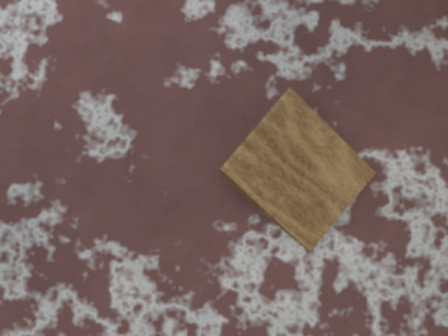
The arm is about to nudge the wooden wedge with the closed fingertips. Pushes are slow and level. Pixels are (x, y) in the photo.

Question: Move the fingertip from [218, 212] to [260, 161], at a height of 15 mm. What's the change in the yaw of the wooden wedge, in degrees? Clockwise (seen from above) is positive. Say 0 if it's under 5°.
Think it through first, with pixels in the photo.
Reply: In the photo, it goes mostly up.
The center of mass is at [286, 162].
The push's line passes left of the center of mass.
Pushing up, left of the center of mass, turns it clockwise.
Answer: 20
